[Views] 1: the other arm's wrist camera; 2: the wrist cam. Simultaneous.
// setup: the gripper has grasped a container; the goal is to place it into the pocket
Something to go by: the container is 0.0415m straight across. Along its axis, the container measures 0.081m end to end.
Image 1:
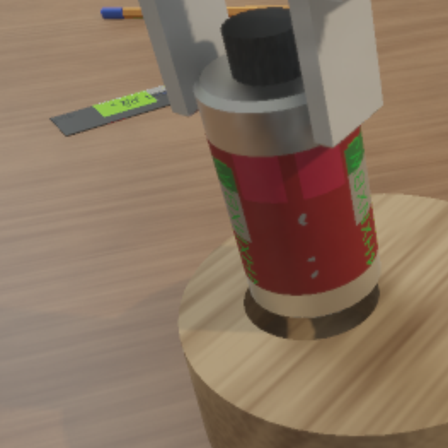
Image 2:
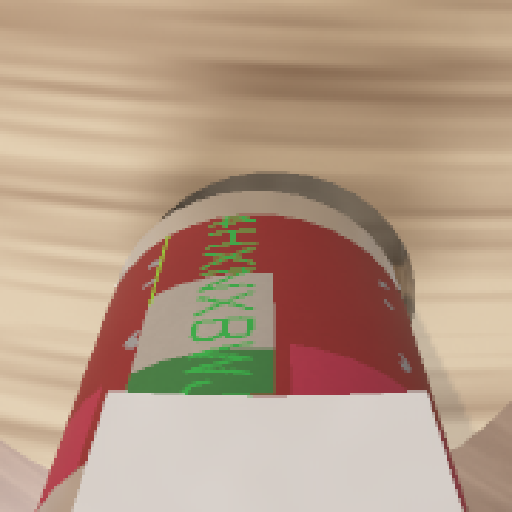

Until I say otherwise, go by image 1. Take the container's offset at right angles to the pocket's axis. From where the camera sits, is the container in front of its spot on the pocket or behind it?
behind
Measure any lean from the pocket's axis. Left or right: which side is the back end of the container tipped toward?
Left
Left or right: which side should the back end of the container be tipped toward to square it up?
Right
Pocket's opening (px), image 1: [312, 295]
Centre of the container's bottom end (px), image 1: [316, 279]
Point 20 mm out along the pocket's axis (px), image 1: [305, 243]
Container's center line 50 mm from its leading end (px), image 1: [285, 135]
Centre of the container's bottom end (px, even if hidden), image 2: [257, 312]
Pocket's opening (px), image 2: [274, 302]
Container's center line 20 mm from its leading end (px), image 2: [256, 387]
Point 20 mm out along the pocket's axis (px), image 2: [269, 366]
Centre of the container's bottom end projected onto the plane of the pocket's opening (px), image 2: [259, 297]
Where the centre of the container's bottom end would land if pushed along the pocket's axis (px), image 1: [318, 292]
